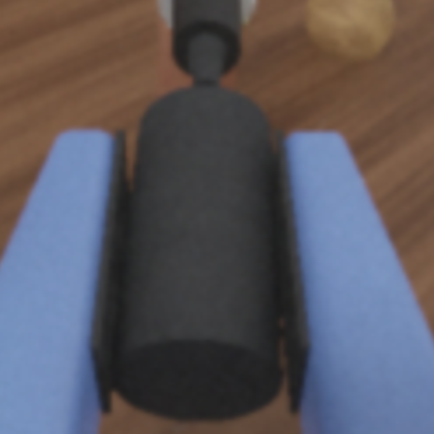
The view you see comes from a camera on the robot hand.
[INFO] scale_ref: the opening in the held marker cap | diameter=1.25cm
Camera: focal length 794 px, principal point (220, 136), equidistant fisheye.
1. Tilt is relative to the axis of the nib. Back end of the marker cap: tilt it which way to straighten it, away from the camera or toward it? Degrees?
Toward the camera, 5°
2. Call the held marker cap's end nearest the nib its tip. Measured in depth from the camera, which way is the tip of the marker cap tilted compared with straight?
Toward the camera
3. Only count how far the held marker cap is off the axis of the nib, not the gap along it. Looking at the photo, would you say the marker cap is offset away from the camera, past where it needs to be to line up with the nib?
No
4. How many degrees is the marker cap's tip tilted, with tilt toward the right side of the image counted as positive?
2°
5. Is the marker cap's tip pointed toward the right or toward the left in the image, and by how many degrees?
Toward the right, 2°
